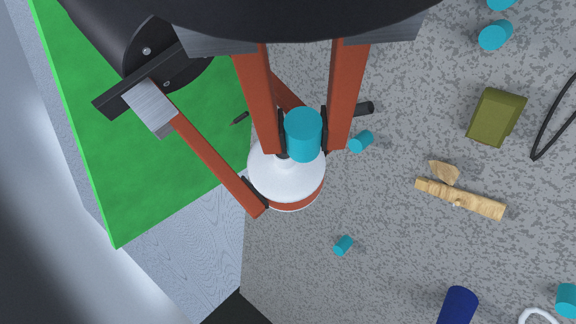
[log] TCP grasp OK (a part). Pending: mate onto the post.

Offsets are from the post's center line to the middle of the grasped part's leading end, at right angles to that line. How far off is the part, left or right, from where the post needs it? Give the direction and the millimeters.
9.9 mm right

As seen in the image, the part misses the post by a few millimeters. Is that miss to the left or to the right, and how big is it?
To the right, 9.9 mm

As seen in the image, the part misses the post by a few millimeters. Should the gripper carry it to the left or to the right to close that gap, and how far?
To the left, 9.9 mm
